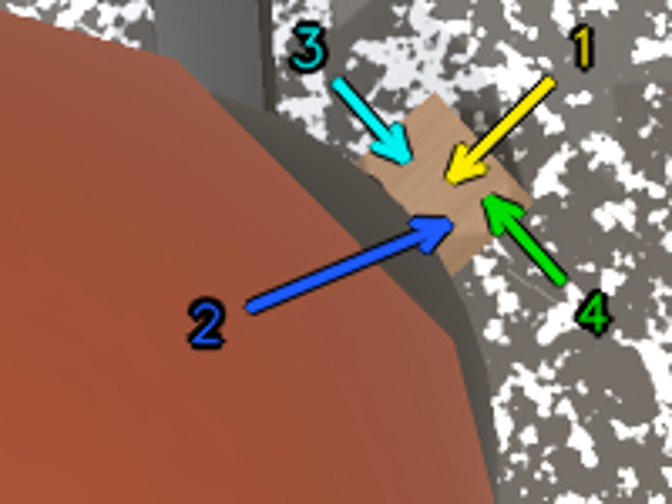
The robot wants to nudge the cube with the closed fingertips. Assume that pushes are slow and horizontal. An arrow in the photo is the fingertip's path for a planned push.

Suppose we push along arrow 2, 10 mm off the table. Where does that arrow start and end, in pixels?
From (251, 307) to (444, 225)

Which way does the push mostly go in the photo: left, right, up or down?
right

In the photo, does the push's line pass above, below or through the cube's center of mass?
Below it

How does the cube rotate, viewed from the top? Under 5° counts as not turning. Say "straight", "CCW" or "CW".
CCW
